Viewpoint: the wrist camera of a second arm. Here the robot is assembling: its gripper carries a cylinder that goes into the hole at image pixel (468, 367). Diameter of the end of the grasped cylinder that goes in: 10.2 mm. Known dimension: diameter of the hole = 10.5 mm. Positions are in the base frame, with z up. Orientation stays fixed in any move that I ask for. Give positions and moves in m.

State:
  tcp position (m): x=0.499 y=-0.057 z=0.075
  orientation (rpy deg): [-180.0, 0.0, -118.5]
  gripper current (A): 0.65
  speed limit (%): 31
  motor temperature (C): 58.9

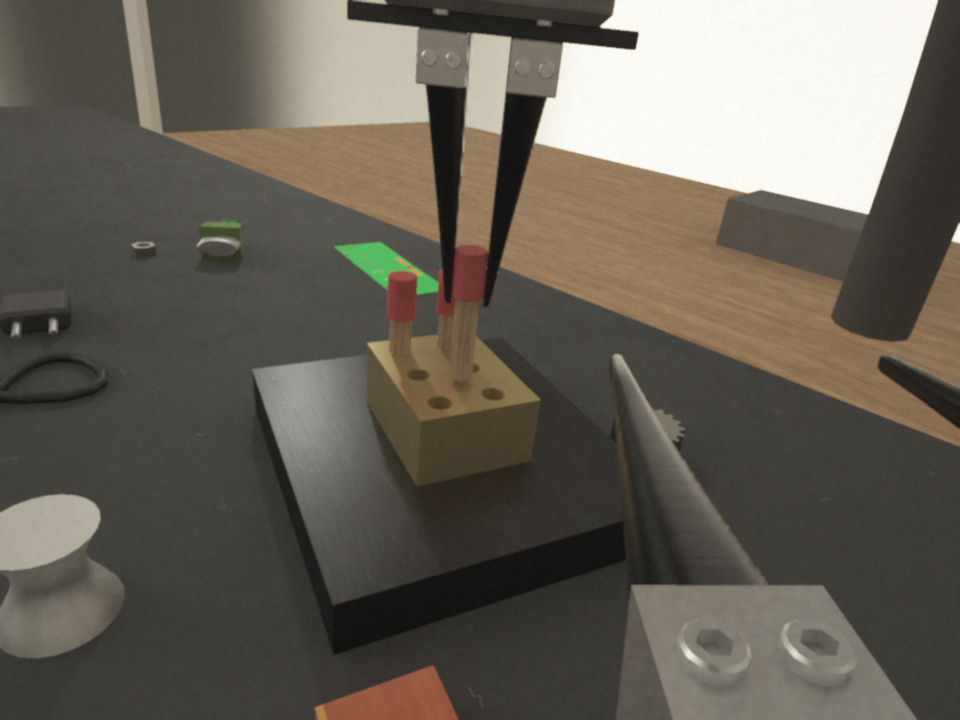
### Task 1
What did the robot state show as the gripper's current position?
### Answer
x=0.499 y=-0.057 z=0.075
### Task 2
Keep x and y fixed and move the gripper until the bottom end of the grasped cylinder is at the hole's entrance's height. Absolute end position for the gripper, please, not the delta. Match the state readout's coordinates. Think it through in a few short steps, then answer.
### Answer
Now at x=0.499 y=-0.057 z=0.075
Move by x=0.000 y=0.000 z=-0.001
x: 0.499 + 0.000 = 0.499
y: -0.057 + 0.000 = -0.057
z: 0.075 - 0.001 = 0.074
Answer: x=0.499 y=-0.057 z=0.074
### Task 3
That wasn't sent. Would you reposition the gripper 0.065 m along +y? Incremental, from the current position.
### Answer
x=0.000 y=0.065 z=0.000
